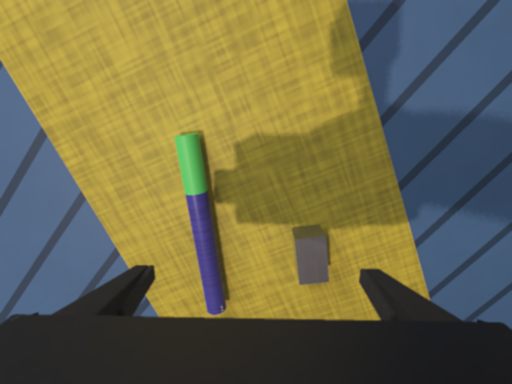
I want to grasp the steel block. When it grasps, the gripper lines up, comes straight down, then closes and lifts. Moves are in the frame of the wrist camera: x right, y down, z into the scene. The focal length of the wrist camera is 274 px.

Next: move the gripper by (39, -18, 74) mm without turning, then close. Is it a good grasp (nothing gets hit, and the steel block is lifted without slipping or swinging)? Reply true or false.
false

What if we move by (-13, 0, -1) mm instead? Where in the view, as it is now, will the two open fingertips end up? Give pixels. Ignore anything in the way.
(125, 272) and (329, 275)

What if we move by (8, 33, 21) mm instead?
(185, 322) and (359, 325)

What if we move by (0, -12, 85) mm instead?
(195, 223) and (317, 225)

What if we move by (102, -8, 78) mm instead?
(331, 229) and (457, 231)

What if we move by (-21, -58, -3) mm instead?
(106, 142) and (314, 145)

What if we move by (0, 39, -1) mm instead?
(154, 358) and (360, 361)

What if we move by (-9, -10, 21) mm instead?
(153, 241) and (327, 244)

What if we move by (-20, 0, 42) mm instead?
(147, 251) and (299, 253)
